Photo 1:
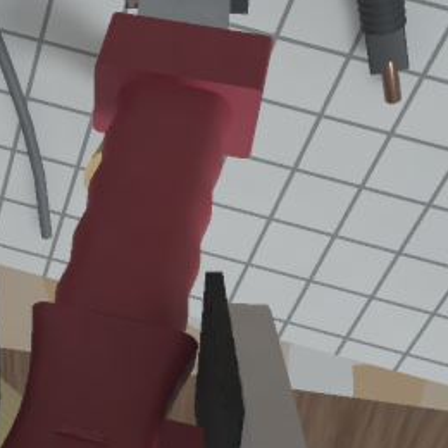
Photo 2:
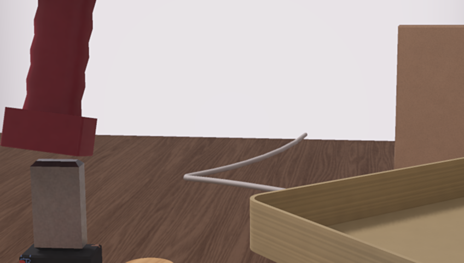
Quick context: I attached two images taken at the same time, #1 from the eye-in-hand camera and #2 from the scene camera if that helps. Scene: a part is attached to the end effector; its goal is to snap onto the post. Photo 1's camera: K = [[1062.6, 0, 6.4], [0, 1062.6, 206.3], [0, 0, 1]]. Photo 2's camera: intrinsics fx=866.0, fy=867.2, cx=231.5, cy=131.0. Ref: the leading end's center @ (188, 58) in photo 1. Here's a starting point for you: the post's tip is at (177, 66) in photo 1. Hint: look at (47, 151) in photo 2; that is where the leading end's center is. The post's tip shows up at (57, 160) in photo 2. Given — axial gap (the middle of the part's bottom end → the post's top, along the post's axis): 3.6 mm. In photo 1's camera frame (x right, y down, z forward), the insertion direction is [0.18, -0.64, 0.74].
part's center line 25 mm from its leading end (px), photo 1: (155, 179)
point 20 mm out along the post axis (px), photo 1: (168, 141)
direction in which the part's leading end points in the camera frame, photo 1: [0.28, -0.76, 0.58]
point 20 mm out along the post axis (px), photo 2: (54, 95)
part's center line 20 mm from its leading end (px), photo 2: (55, 85)
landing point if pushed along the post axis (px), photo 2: (47, 162)
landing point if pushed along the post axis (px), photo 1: (189, 46)

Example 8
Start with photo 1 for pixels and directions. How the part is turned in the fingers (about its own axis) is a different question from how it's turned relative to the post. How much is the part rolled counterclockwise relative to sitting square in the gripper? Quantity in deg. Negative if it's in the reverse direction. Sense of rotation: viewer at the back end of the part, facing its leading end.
-0.4

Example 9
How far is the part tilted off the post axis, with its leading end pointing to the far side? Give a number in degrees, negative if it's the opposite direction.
-11.5

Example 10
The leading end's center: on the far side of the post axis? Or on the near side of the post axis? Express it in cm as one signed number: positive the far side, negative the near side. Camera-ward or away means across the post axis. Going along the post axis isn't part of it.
-0.40

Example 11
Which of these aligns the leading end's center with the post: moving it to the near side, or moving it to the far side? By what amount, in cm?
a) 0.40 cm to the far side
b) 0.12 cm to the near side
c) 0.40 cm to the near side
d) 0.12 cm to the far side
a

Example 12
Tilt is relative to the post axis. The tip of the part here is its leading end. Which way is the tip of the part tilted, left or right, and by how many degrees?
Right, 6.2 degrees

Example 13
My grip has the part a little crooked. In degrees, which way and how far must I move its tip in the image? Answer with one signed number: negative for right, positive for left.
6.2°

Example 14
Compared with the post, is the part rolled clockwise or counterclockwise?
clockwise

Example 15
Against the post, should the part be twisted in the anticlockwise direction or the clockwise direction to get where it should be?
anticlockwise

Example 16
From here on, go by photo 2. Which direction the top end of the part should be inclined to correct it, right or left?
It should be inclined to the left.
